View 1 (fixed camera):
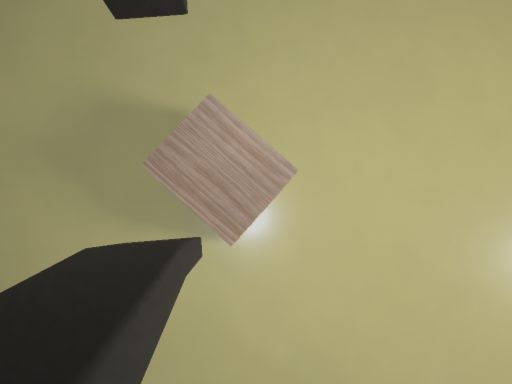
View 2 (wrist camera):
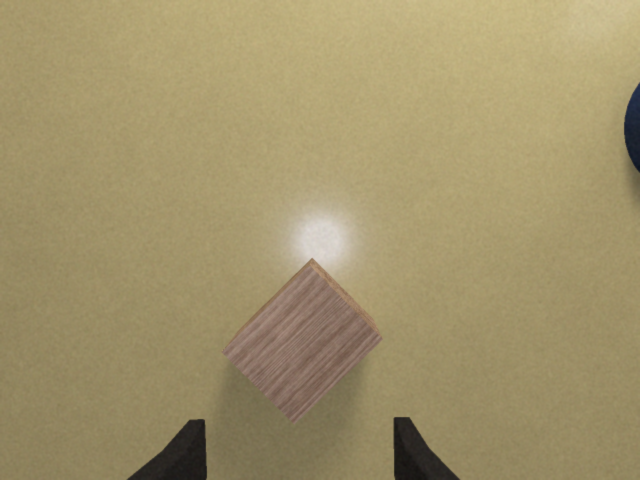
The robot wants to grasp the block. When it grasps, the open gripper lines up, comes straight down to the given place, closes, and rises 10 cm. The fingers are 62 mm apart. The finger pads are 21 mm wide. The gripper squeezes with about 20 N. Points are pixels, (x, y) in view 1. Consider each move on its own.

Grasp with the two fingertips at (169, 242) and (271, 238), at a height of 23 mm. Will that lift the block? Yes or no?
No

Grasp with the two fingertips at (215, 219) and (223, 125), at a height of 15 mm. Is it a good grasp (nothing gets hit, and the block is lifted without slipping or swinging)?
No.
